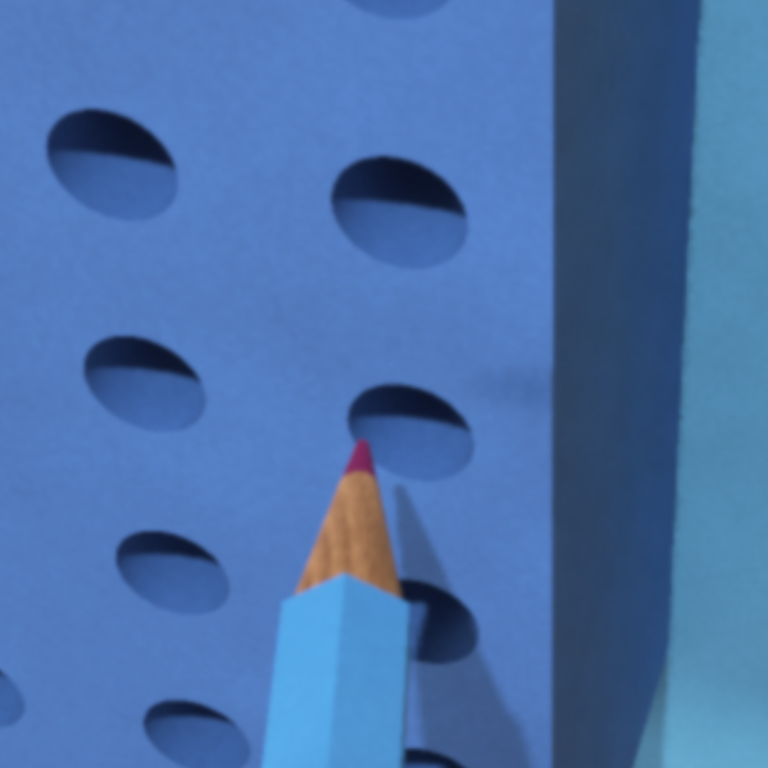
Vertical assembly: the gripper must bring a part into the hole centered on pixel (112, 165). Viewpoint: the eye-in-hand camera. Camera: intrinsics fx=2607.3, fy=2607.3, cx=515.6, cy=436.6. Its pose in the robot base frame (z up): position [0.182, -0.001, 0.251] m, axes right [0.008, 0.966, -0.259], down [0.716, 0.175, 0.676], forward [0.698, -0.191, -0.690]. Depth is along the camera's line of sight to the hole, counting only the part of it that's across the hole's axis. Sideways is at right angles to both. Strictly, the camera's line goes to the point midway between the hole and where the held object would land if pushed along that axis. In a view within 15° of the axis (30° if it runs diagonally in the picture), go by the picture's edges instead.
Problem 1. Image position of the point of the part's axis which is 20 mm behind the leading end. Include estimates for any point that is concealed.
(349, 602)
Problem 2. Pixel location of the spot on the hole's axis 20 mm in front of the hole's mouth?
(10, 333)
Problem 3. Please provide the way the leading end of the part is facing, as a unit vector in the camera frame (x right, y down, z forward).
[0.00, -0.56, 0.83]
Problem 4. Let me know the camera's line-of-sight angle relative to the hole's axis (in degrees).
45 deg
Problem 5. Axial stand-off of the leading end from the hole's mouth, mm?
9 mm
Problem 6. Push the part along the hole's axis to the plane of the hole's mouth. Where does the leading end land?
(396, 368)
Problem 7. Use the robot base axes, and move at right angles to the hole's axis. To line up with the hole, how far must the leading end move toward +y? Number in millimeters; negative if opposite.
-22
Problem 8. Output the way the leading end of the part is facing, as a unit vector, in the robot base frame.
[0.18, -0.26, -0.95]
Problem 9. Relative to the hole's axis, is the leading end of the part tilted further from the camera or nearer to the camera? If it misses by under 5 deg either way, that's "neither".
Further
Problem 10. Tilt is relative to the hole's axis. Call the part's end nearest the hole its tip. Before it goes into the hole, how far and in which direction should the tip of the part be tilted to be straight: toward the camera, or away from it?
16° toward the camera
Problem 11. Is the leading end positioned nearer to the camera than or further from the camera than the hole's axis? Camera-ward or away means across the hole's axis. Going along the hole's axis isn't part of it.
Further
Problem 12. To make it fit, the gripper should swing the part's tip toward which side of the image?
Right
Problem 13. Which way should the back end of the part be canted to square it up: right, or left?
It should be canted left.
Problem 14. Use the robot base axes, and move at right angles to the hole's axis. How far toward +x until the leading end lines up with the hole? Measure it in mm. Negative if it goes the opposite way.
-16
